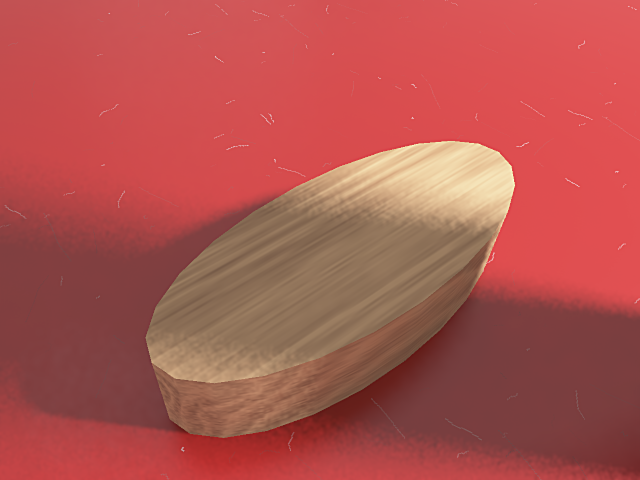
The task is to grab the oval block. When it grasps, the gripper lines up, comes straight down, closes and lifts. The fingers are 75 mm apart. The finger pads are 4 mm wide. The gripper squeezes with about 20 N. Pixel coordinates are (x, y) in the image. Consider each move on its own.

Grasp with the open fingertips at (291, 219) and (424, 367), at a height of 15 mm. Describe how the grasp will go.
It's held firmly, and lifts cleanly.

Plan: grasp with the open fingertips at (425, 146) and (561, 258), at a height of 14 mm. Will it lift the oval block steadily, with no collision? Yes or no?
No

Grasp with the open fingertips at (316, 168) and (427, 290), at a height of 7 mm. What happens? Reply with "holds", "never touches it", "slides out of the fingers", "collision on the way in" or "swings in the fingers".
collision on the way in

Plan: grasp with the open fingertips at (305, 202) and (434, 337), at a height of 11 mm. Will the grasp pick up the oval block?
Yes

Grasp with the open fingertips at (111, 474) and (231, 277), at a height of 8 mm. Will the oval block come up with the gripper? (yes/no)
no

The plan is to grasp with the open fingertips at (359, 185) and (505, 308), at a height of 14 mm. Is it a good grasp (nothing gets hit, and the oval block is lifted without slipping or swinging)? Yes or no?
Yes
